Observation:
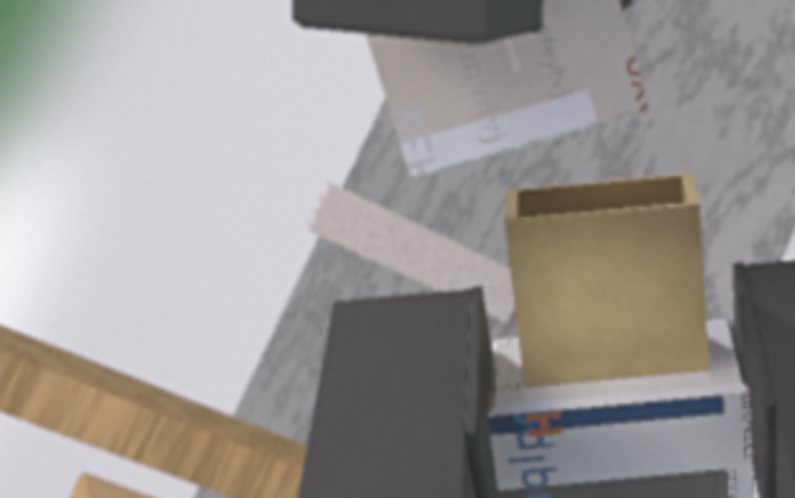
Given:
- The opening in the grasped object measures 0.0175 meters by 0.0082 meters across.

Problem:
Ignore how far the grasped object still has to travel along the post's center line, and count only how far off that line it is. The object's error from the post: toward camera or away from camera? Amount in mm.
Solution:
Away from camera, 2.2 mm.
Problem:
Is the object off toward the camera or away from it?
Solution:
away
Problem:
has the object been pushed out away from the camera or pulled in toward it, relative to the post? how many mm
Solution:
pushed out away from the camera, 2.2 mm
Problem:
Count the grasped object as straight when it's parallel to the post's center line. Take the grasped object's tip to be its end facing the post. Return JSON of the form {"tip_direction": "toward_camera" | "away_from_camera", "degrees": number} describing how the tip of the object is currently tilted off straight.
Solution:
{"tip_direction": "toward_camera", "degrees": 10}
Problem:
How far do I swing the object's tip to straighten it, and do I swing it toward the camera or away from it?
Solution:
10°, away from the camera
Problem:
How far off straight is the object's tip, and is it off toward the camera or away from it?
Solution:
10°, toward the camera
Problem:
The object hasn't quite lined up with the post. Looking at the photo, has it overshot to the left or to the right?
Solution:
It has overshot to the left.
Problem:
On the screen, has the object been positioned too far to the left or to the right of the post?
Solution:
It has been positioned too far to the left.
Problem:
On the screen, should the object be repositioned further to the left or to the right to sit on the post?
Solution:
It should be repositioned further to the right.
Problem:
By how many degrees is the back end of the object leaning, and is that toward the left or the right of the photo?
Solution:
10°, toward the left.
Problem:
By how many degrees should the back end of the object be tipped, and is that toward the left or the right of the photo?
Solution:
10°, toward the right.
